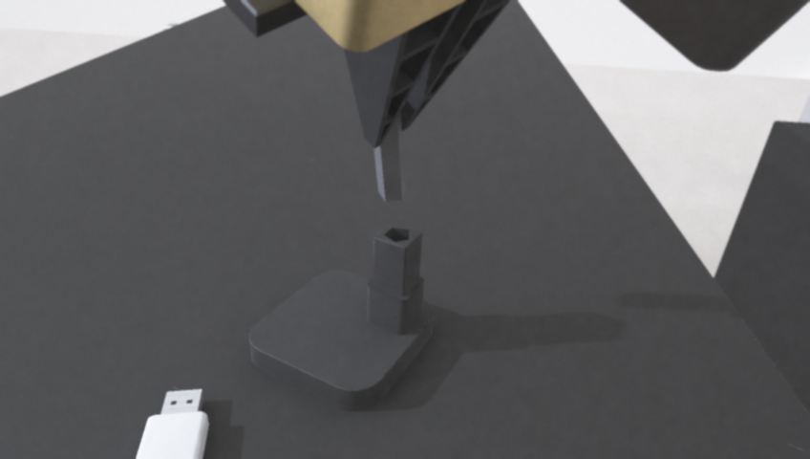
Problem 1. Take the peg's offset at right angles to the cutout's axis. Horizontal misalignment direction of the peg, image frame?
left
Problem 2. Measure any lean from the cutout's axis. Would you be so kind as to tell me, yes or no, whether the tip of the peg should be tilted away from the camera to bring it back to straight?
No
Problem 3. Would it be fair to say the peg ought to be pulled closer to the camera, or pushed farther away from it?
pulled
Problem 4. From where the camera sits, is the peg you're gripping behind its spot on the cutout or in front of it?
Behind
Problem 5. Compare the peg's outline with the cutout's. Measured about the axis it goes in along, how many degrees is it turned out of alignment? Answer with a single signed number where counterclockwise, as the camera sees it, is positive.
-17 degrees
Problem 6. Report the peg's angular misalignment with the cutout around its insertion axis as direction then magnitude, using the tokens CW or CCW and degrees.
CW 17
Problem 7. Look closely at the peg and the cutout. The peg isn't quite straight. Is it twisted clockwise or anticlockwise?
clockwise
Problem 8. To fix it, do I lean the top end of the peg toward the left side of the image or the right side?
Right side
